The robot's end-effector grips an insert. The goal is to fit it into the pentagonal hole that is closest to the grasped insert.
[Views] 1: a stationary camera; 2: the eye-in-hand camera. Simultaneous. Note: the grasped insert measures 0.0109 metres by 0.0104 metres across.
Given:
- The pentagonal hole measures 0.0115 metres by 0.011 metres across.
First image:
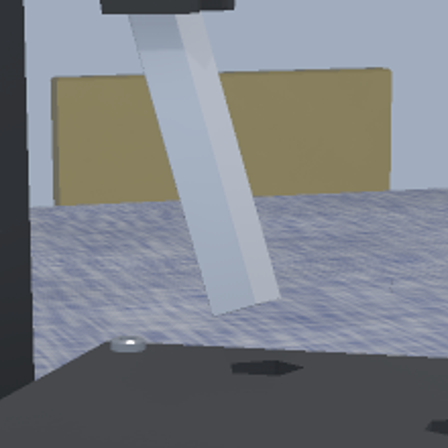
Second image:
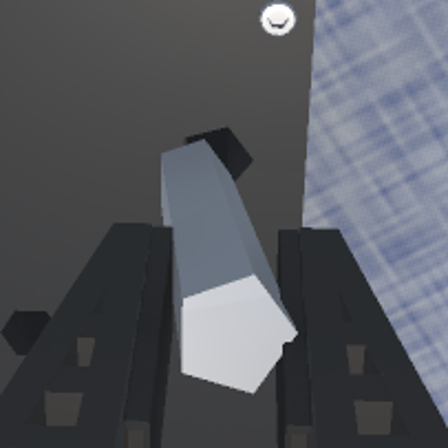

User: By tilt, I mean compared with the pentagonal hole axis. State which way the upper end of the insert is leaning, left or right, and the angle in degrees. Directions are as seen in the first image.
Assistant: Left, 15.6 degrees
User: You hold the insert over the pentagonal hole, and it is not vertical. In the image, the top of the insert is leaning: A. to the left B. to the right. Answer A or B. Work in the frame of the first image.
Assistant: A
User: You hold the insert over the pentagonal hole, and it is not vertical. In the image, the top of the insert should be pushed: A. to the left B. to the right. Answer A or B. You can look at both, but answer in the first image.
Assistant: B
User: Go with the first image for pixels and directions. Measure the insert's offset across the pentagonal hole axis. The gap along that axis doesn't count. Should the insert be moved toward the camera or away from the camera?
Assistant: away from the camera
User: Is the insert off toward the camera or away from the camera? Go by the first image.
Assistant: toward the camera
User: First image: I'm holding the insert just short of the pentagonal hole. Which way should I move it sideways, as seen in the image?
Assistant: Right.
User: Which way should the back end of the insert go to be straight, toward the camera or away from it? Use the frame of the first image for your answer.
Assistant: Toward the camera, by 10.7°.
